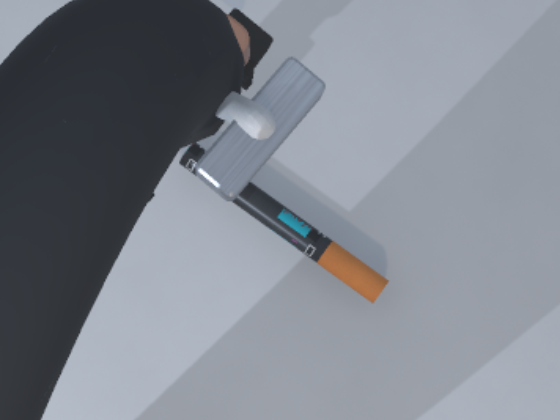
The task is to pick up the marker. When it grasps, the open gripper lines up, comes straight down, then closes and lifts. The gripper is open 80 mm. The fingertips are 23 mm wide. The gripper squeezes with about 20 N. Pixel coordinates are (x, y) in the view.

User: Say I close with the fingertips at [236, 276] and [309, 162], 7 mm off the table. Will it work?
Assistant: Yes.
